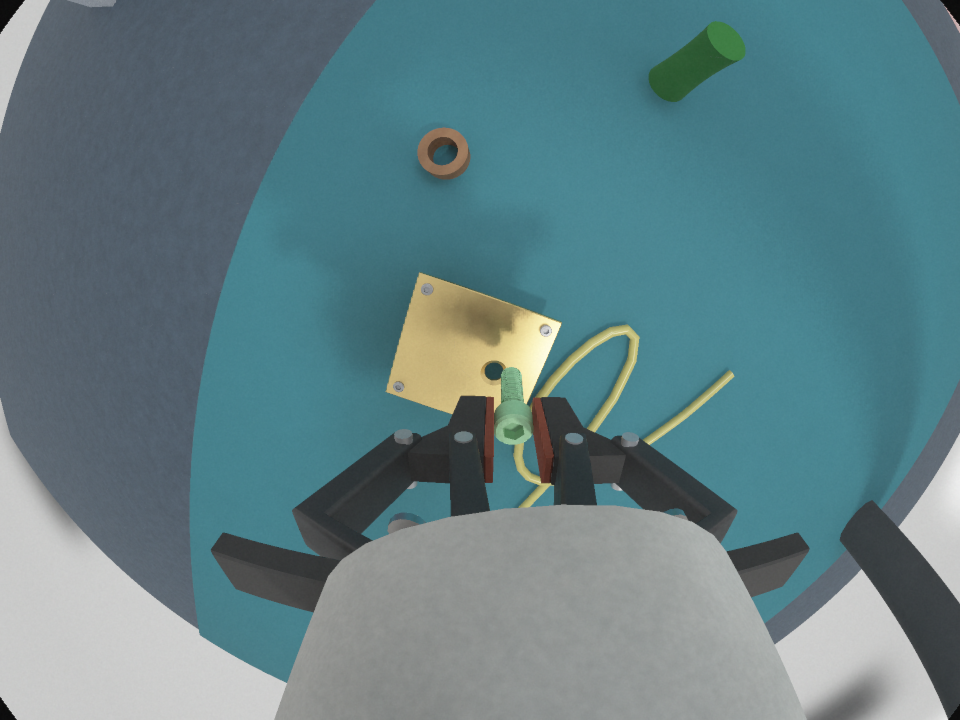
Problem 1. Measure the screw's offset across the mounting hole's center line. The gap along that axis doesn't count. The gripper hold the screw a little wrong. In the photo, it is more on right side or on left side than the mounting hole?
Right side
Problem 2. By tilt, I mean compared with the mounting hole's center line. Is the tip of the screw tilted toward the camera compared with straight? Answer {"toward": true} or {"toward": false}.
{"toward": true}
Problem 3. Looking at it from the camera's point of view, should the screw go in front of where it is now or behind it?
behind
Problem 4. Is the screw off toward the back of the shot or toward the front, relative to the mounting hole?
Toward the front
